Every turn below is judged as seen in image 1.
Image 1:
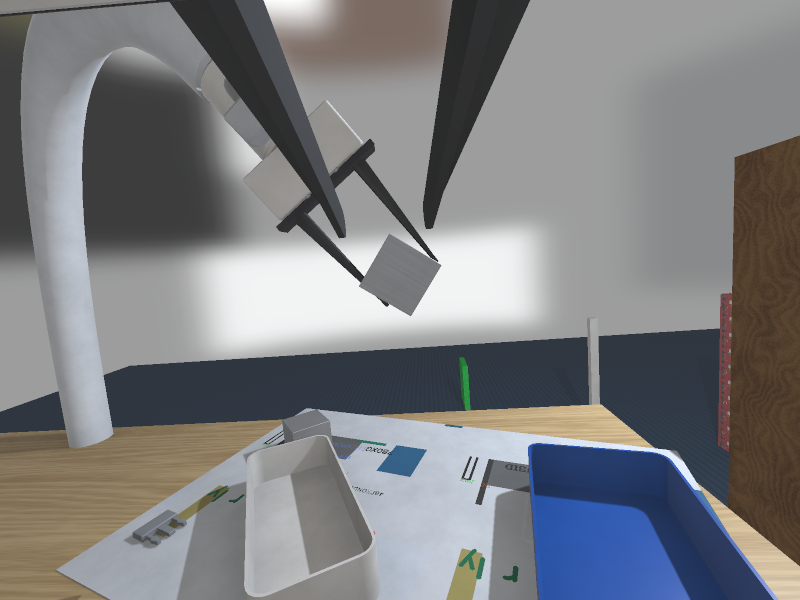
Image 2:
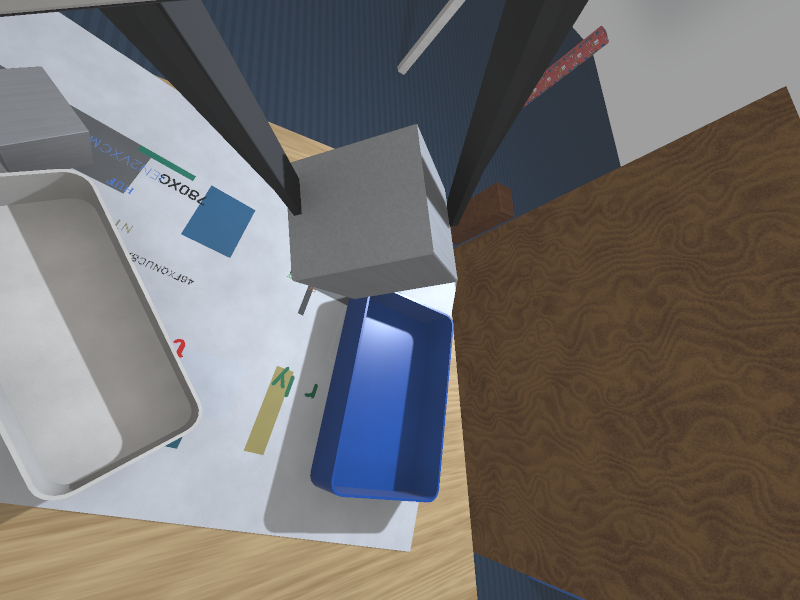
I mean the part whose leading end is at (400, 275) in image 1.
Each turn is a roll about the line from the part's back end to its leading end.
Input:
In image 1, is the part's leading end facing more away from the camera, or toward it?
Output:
toward
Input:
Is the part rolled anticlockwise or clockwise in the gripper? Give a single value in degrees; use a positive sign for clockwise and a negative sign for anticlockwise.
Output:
-17.8
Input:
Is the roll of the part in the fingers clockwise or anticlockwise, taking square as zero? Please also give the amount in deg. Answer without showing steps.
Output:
anticlockwise, 17.8°
